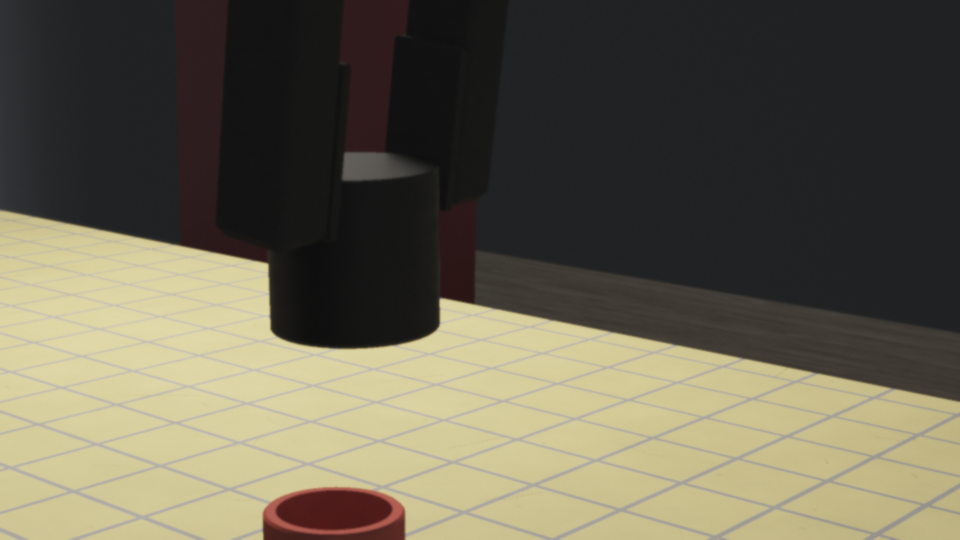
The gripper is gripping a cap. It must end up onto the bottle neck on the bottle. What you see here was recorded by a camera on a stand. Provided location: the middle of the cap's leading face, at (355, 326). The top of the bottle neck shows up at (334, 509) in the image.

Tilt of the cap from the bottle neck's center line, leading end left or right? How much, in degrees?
1° right
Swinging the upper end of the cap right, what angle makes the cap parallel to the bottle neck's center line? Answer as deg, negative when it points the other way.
1
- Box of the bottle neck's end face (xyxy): [265, 486, 402, 533]
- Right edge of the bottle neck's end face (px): (402, 508)
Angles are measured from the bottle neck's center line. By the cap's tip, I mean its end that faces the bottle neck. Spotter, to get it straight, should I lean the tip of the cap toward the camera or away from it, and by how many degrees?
Toward the camera, 2°
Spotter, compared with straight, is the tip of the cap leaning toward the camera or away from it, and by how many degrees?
Away from the camera, 2°
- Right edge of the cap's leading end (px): (440, 324)
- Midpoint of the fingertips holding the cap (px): (360, 216)
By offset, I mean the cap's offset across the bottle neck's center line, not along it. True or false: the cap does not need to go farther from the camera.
False
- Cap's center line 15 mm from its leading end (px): (353, 240)
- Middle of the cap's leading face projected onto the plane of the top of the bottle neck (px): (355, 515)
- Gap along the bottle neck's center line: 33.9 mm
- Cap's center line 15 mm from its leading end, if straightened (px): (355, 239)
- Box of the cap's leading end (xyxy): [270, 305, 439, 349]
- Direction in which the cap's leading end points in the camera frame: [0.00, 0.97, 0.23]
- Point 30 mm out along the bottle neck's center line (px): (333, 344)
